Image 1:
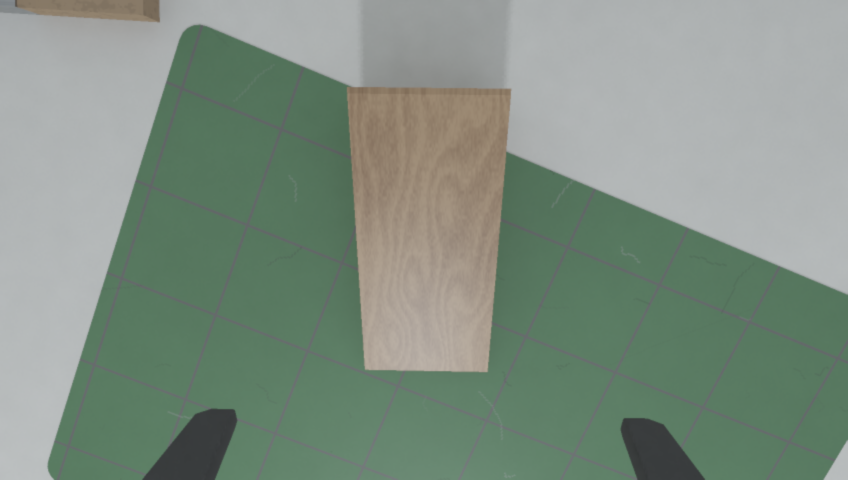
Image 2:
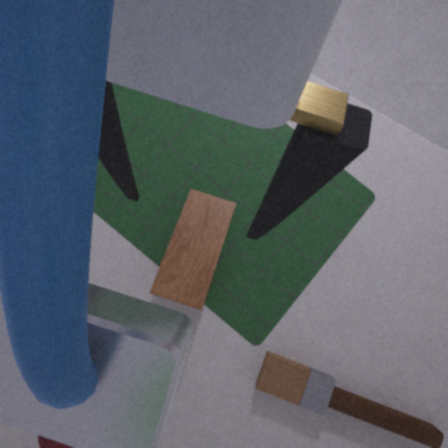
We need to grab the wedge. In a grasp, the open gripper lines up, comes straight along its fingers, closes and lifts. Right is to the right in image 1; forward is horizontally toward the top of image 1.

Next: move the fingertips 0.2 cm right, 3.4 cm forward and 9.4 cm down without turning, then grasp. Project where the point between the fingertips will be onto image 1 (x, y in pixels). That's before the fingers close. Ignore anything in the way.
(435, 209)

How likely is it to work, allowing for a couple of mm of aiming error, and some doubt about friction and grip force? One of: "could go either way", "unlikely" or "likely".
likely

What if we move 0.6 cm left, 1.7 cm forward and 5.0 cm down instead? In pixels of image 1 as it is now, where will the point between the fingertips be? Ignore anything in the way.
(409, 281)

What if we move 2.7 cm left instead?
(299, 418)

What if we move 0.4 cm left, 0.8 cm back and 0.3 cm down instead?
(408, 446)

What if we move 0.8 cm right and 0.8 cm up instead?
(466, 439)

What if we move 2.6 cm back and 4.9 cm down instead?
(429, 417)

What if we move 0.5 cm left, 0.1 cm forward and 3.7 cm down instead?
(411, 348)
